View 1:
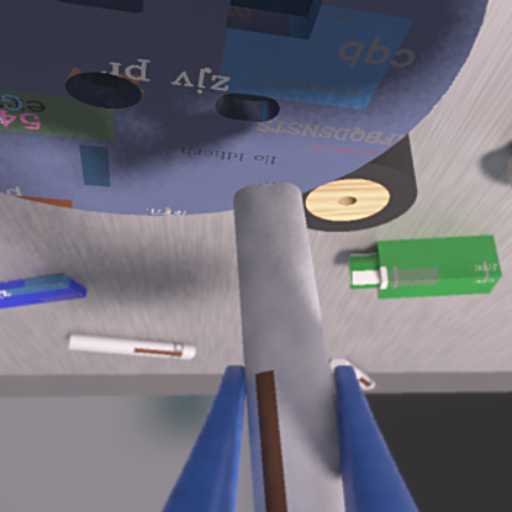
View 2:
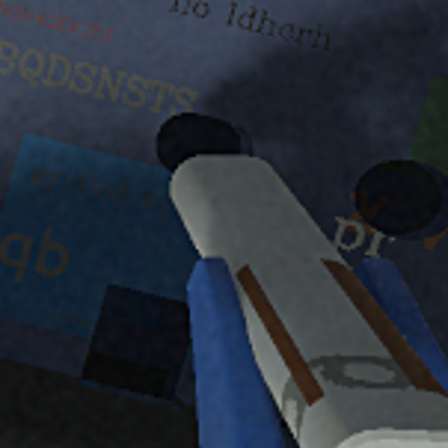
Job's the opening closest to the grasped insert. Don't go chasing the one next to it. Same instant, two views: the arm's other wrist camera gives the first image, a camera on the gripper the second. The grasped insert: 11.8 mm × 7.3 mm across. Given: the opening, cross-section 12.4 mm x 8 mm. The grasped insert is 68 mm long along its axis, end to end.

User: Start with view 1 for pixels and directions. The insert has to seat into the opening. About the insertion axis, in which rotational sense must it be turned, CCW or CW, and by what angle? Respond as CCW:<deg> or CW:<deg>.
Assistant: CW:13

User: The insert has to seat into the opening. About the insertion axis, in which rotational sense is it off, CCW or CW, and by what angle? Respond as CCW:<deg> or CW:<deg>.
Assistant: CCW:13

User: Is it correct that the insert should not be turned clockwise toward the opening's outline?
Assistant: No

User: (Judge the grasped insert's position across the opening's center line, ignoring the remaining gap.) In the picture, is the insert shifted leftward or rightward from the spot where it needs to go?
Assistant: It's shifted rightward.

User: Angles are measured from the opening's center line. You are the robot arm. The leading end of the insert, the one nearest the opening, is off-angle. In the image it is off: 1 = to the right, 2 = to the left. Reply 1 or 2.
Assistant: 2

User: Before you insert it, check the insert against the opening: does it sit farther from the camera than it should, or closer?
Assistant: Closer

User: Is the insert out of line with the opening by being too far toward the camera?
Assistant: Yes

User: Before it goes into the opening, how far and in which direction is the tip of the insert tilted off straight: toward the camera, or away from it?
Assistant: 11° away from the camera

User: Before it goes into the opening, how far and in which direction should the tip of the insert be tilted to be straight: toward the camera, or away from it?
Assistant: 11° toward the camera

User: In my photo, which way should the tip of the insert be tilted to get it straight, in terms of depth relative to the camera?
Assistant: Toward the camera
